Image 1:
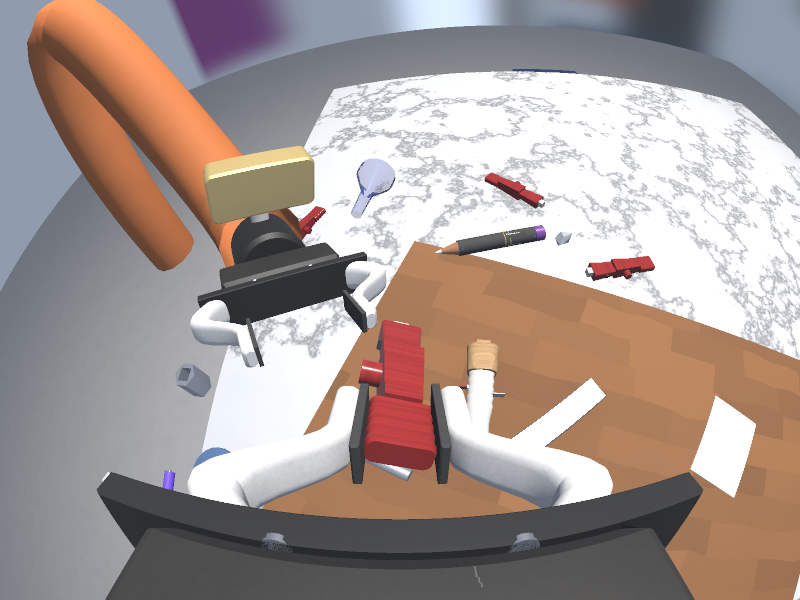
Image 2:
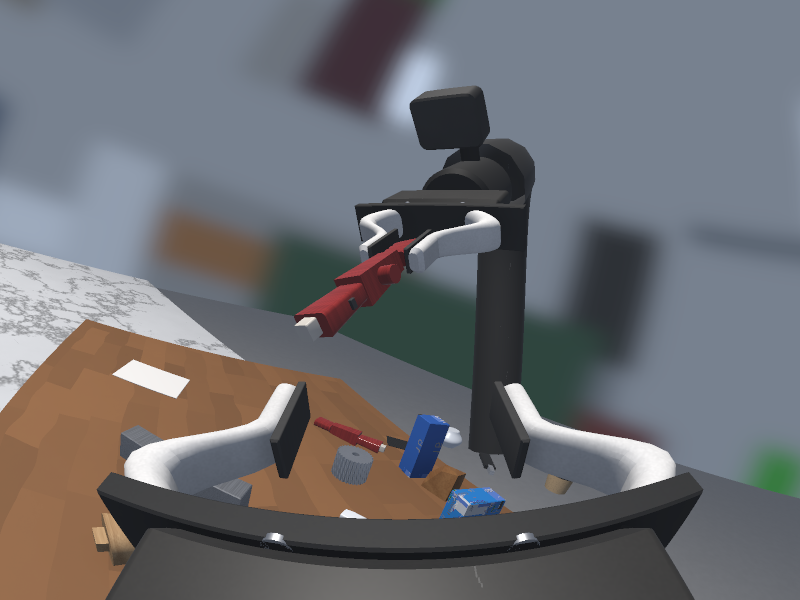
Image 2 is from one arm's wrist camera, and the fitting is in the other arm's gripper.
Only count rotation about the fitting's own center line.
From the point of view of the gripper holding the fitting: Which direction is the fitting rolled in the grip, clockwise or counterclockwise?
clockwise

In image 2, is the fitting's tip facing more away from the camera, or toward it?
toward

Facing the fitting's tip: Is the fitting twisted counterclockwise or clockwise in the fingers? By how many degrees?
counterclockwise, 13 deg

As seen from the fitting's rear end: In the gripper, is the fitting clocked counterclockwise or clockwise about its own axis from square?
clockwise
